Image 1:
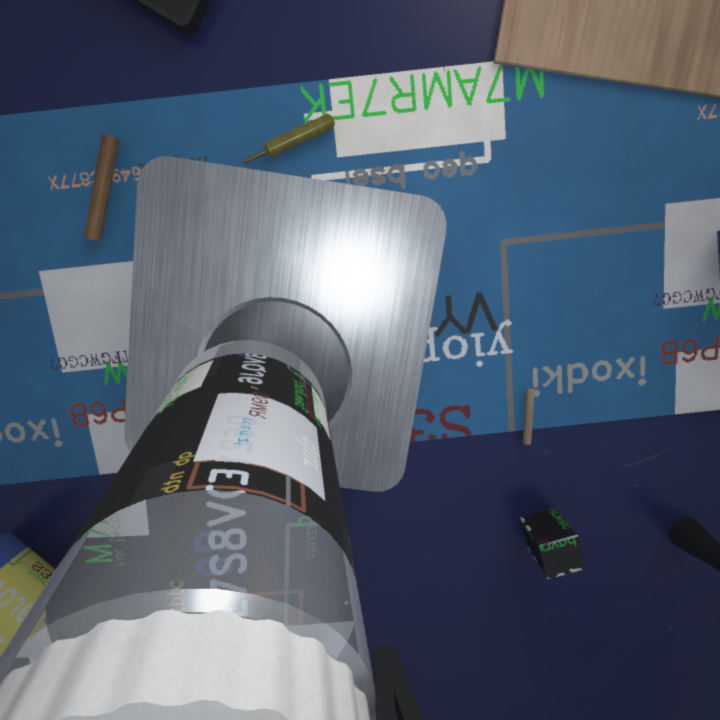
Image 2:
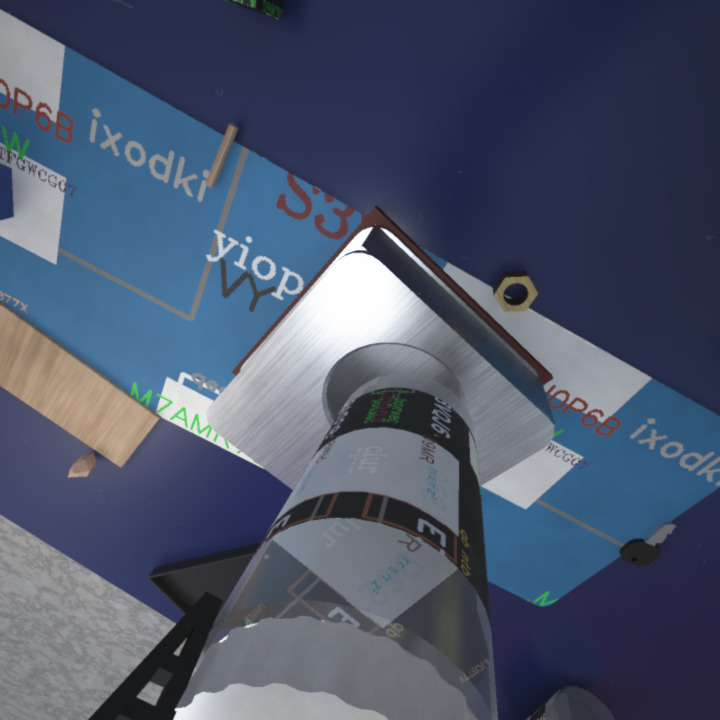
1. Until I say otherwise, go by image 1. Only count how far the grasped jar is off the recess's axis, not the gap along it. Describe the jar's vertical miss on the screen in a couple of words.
Too far down
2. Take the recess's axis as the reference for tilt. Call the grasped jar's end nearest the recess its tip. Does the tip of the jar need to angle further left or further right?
Further right
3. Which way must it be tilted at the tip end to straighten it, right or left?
right
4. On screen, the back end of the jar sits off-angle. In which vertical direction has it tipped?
Down
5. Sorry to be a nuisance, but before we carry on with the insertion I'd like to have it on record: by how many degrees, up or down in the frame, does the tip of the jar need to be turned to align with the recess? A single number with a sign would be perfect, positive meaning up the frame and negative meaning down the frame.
-8.6°
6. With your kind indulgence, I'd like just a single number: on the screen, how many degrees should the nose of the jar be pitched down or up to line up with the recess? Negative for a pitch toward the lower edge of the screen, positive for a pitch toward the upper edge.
-8.6°
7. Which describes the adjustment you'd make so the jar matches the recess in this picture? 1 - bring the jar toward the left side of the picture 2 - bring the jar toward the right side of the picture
2
